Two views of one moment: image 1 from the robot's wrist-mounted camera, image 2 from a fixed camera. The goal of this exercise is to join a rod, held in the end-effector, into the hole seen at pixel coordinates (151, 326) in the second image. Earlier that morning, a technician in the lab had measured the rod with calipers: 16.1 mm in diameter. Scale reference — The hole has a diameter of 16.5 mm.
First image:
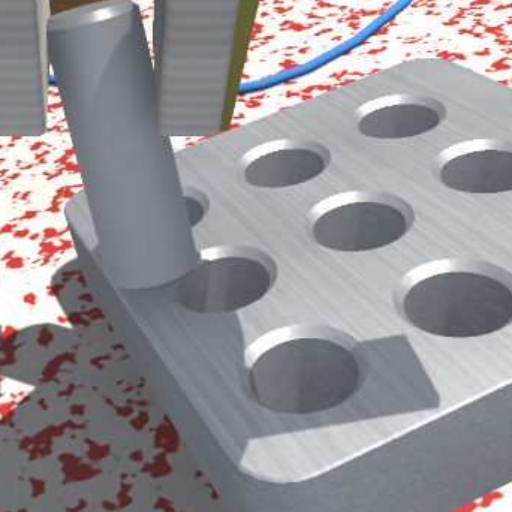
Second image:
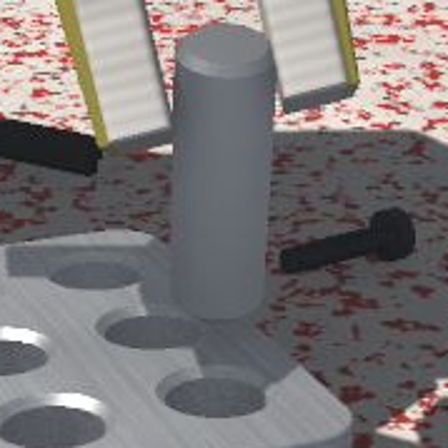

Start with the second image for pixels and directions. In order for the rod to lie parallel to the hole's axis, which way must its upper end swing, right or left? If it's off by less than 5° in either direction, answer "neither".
neither
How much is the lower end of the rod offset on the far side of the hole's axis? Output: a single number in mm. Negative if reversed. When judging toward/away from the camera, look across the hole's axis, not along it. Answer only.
1.9
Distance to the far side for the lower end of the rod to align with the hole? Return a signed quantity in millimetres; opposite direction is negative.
-1.9
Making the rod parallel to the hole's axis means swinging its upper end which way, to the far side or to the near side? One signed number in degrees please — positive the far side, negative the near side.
12
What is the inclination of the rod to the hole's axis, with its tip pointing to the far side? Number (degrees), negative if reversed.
12
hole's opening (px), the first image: [221, 277]
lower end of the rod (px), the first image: [154, 275]
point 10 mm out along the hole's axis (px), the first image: [211, 230]
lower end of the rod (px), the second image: [216, 299]
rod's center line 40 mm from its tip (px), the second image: [224, 87]
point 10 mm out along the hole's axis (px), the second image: [151, 271]
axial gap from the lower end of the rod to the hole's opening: 4.2 mm
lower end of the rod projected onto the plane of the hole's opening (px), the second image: [216, 322]
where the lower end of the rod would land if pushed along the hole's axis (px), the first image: [159, 294]
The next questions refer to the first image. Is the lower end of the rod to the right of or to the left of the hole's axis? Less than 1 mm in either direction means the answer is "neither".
left
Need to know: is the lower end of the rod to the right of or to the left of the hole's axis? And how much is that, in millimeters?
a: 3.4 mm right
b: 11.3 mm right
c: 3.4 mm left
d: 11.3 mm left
d
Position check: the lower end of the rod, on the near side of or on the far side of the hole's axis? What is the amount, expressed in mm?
near side, 0.6 mm
